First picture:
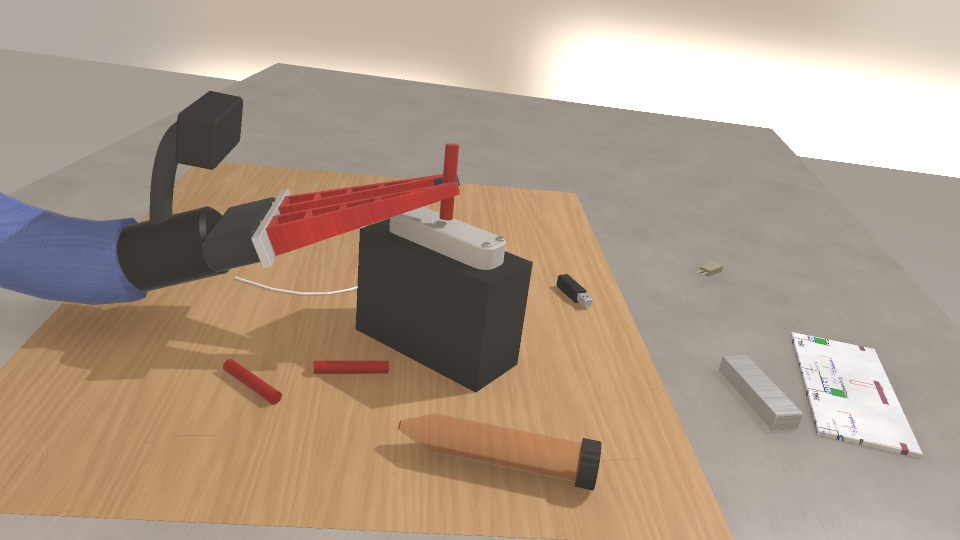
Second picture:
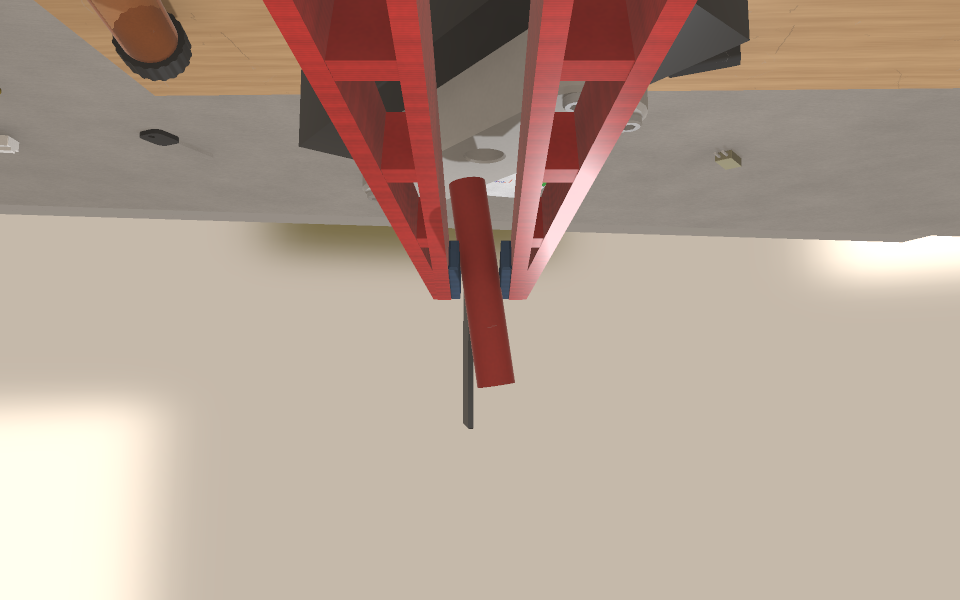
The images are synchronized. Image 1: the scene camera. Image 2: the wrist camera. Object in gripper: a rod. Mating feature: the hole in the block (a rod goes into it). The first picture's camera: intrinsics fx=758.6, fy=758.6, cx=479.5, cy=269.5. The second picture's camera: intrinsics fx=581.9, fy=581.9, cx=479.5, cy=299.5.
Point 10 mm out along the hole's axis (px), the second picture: (484, 196)
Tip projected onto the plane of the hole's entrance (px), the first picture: (445, 225)
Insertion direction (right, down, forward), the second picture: [0.00, -0.99, 0.11]
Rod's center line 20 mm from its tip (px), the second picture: (478, 262)
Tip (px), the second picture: (466, 183)
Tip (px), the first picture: (446, 218)
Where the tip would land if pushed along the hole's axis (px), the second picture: (466, 162)
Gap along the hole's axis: 5.3 mm

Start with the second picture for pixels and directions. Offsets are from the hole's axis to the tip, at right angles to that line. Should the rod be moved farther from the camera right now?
No
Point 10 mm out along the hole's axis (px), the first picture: (440, 209)
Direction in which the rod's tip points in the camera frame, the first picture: [-0.10, 0.95, 0.30]
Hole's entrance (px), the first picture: (439, 222)
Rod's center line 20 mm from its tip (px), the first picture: (448, 189)
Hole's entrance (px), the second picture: (484, 156)

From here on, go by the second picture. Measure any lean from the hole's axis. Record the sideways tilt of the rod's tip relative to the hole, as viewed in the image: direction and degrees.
Left, 8.2°

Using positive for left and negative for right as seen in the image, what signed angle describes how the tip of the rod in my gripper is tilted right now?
8.2°
